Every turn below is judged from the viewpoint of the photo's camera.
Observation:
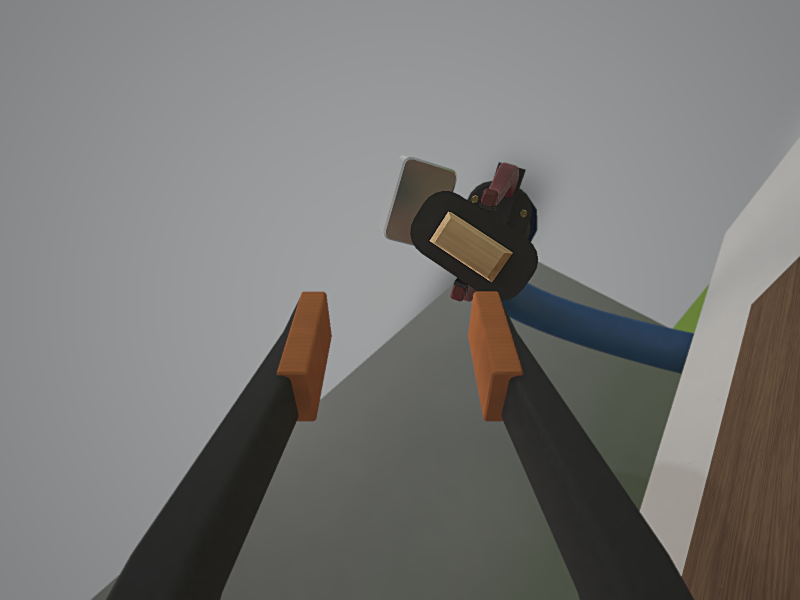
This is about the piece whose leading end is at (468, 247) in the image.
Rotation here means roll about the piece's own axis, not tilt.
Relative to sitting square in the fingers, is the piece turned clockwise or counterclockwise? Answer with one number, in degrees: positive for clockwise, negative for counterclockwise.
16
